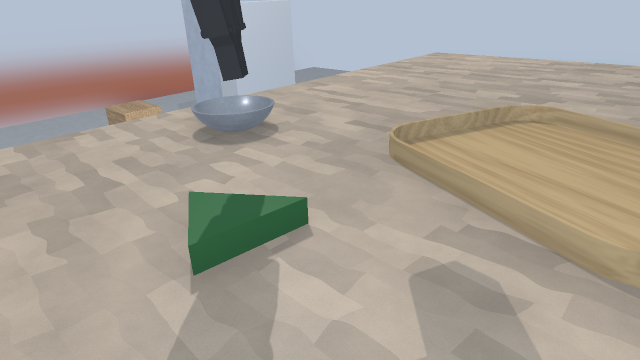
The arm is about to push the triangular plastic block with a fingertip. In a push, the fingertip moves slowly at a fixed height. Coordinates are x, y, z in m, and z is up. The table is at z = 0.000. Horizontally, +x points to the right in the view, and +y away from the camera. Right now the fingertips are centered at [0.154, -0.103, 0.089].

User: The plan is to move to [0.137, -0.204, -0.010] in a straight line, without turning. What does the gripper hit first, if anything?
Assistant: The triangular plastic block
